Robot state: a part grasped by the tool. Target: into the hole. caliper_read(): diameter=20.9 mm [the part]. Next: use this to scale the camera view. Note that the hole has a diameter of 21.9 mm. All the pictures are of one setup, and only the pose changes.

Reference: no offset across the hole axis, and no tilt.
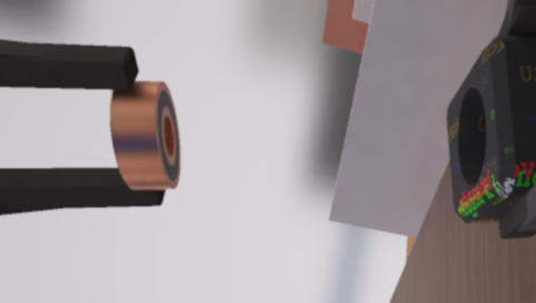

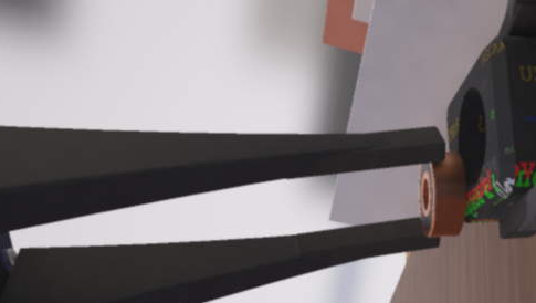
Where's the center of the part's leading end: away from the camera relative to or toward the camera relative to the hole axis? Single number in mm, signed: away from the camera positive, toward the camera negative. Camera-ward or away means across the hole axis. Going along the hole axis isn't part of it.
10.1
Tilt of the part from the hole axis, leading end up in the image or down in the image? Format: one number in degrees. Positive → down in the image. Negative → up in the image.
1

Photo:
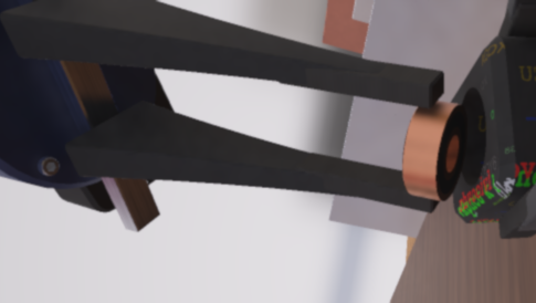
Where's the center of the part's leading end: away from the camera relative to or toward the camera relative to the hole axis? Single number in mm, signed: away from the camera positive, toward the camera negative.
-5.7
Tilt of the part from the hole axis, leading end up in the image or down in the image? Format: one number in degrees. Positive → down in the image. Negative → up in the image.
10

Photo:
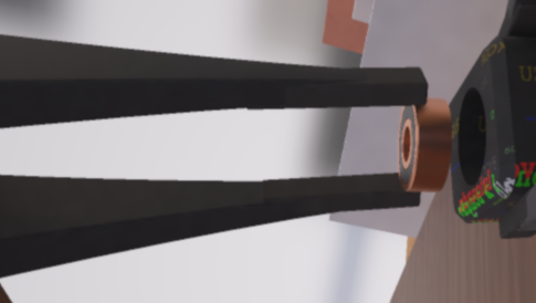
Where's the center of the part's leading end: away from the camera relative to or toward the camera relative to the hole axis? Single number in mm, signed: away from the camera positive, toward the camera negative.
1.0
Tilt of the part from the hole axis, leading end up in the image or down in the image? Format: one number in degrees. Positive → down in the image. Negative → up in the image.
3

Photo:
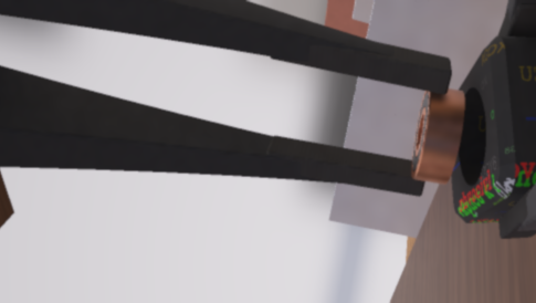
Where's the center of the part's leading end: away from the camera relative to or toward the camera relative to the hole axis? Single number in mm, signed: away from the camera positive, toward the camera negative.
-0.3
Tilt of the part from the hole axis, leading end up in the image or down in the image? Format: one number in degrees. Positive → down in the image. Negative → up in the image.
10
